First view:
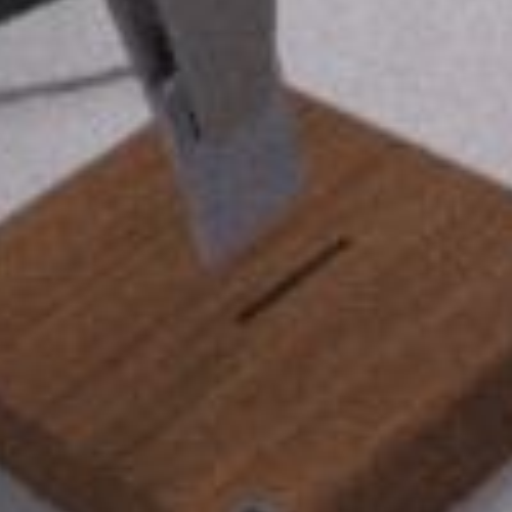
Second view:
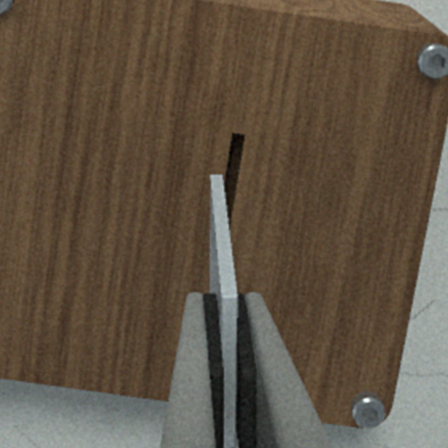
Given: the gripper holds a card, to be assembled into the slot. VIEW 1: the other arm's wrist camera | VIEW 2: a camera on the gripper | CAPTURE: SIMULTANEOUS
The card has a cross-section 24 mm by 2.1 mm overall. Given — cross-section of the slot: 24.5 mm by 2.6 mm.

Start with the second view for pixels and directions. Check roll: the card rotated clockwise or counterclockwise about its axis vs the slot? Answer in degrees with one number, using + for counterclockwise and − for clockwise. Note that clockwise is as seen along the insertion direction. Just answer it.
8

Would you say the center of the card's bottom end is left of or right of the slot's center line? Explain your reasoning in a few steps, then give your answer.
Leading end at (215, 237), slot at (229, 192)
Gap along the axis ≈ 12.0 mm
Pushed straight in, it lands at (212, 201)
Its miss has a component of 17.4 px left
Scale that way ≈ 5.07 px/mm
Offset = 17.4 / 5.07 = 3.4 mm
Final answer: left

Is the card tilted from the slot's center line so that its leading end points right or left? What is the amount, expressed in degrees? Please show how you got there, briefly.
Leading end at (215, 237)
30 mm back along its center line: (227, 368)
If it were straight, that would be at (227, 368)
The difference has a component of 0.0 px left
At about 7.3 px/mm, that's 0.0 / 7.3 = 0.0 mm
Its rear end leans asin(0.0 / 30) = 0° that way
Final answer: 0 deg

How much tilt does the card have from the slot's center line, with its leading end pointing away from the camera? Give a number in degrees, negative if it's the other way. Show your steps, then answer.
If it were straight, the card would be seen about 32° from end-on
It's seen about 32° from end-on
Its rear end leans 32 - 32 = 0°
Final answer: 0

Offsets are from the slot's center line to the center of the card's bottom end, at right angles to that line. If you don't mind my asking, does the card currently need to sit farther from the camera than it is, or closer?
closer

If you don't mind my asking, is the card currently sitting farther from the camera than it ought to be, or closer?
farther
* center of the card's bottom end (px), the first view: (257, 222)
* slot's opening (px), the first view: (295, 279)
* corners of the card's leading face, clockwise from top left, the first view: (202, 265), (298, 178), (308, 181), (213, 269)
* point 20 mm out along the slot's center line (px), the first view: (269, 180)
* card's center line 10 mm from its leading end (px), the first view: (243, 171)
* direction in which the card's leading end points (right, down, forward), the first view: [0.09, 0.73, 0.68]
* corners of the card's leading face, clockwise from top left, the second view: (210, 173), (222, 173), (221, 299), (209, 299)
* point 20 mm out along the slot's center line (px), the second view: (237, 256)
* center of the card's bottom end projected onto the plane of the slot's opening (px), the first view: (272, 280)
